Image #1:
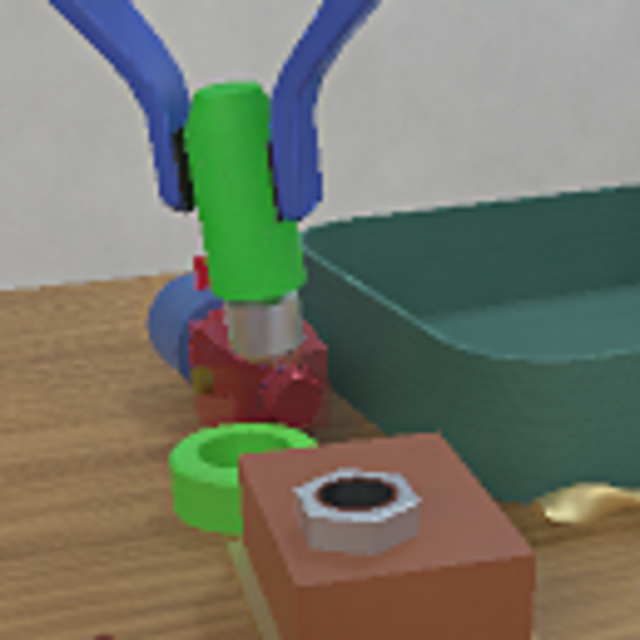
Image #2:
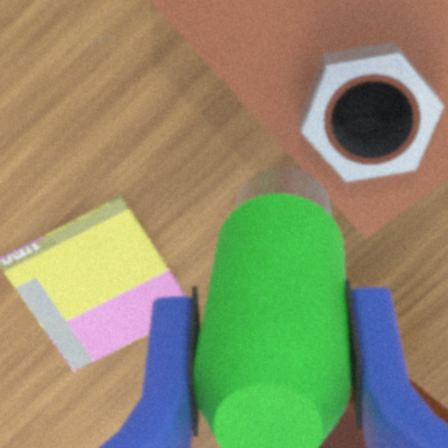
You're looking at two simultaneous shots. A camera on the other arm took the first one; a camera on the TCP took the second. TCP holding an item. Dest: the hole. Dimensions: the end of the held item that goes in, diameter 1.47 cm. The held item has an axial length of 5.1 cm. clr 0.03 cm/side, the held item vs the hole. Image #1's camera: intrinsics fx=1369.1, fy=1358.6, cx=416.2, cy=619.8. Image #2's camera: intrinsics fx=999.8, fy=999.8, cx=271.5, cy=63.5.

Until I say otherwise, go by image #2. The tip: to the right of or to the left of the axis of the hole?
Left
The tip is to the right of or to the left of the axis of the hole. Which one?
Left
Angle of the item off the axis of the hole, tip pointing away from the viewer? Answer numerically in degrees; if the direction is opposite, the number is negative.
-3
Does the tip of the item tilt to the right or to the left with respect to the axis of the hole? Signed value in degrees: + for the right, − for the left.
5
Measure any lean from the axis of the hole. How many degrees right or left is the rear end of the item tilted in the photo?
5° left.
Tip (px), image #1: x=269, y=353
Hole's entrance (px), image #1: x=356, y=493
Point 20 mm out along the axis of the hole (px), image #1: x=354, y=403
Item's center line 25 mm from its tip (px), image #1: x=249, y=228
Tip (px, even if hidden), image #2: x=283, y=202
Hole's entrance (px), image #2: x=372, y=119
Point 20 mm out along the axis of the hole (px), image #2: x=386, y=162
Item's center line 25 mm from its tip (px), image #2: x=277, y=294
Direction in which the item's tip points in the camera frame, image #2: [0.04, -0.36, 0.93]
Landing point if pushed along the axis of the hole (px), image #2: x=278, y=134
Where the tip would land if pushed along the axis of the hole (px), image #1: x=277, y=485
